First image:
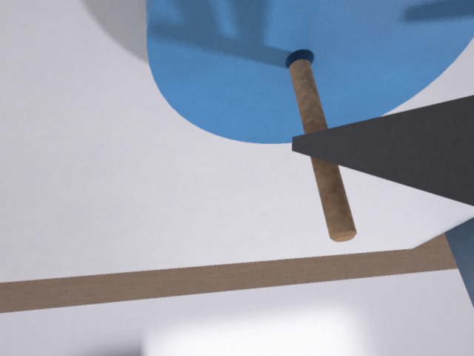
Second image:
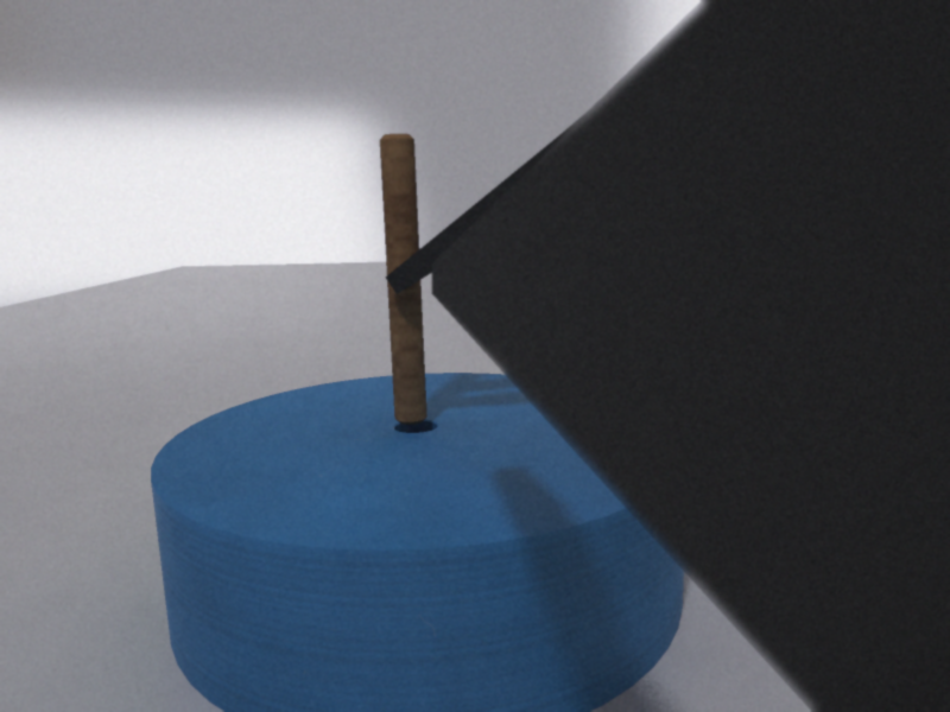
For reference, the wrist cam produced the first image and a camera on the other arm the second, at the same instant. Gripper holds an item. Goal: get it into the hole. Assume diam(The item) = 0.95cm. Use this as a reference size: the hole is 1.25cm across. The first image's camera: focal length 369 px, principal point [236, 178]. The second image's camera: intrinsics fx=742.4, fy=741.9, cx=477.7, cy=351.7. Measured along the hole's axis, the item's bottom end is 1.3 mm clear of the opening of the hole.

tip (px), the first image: [299, 65]
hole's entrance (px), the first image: [299, 60]
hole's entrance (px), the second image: [415, 425]
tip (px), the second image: [411, 421]
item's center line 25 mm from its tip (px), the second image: [406, 337]
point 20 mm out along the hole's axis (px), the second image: [413, 359]
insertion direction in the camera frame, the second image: [0.02, 0.98, 0.21]
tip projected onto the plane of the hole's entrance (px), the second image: [411, 425]
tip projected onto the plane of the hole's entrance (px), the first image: [298, 62]

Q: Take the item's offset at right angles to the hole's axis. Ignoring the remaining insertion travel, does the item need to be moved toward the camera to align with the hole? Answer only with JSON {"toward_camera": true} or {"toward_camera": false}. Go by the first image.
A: {"toward_camera": true}

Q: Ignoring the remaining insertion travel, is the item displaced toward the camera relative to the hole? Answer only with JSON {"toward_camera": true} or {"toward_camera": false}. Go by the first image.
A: {"toward_camera": false}

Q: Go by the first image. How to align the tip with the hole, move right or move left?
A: right

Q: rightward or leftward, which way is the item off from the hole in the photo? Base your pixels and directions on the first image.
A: leftward

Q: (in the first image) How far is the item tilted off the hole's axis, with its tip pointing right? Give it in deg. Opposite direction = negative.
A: 0

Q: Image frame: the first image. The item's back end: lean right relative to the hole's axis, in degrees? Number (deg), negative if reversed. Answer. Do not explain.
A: 0

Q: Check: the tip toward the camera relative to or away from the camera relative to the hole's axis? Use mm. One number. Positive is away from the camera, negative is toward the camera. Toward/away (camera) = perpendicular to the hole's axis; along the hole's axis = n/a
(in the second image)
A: 0
